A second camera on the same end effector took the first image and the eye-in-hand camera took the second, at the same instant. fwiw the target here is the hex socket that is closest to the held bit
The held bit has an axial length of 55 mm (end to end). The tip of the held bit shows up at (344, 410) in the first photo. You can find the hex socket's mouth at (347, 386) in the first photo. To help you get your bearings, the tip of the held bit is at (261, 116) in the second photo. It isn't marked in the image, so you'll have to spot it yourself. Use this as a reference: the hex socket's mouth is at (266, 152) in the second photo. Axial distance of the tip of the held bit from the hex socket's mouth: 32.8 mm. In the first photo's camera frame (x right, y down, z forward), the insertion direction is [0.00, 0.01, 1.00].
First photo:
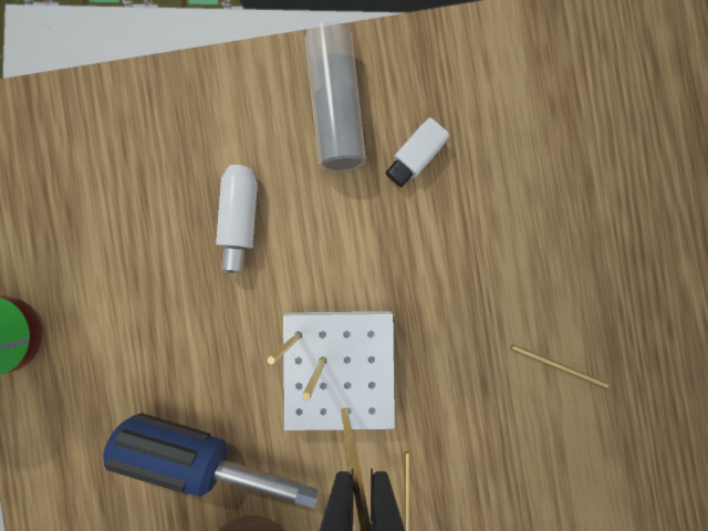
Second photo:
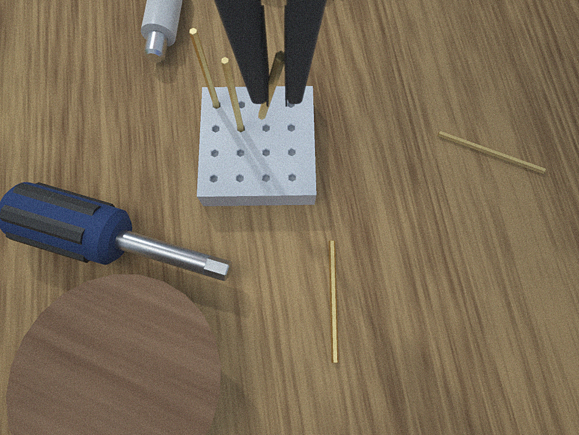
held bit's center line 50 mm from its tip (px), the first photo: (364, 524)
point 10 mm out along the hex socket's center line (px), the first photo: (346, 392)
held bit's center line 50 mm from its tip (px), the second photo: (278, 63)
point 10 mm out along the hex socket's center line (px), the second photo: (264, 143)
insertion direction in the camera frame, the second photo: [0.00, 0.27, 0.96]
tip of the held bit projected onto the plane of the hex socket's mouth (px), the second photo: (266, 151)
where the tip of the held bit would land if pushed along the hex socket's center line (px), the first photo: (347, 384)

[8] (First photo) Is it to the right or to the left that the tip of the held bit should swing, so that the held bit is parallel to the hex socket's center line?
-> right

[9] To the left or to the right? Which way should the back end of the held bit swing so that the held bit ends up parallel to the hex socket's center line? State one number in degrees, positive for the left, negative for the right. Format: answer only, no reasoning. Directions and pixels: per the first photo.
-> 11

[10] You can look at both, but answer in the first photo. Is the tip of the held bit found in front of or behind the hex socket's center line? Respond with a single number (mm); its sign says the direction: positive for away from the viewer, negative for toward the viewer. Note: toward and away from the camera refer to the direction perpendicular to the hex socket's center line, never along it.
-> -1

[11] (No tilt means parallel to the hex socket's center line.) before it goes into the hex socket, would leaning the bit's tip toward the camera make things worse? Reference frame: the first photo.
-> yes

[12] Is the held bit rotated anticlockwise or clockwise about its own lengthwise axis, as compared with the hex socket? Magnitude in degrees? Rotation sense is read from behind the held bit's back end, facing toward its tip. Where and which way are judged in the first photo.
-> Unclear from this view: somewhere between 17 degrees clockwise and 20 degrees anticlockwise. A closer look or another angle would help.

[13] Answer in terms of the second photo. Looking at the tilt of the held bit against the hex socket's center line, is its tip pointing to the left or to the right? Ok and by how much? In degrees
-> left, 7 degrees

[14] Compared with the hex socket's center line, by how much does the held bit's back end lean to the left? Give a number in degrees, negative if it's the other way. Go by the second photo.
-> -7

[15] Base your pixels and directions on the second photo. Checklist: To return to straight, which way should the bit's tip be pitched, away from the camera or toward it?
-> The tip should be pitched 14° toward the camera.

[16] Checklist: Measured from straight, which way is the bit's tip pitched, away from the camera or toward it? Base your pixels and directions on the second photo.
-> The tip is pitched 14° away from the camera.
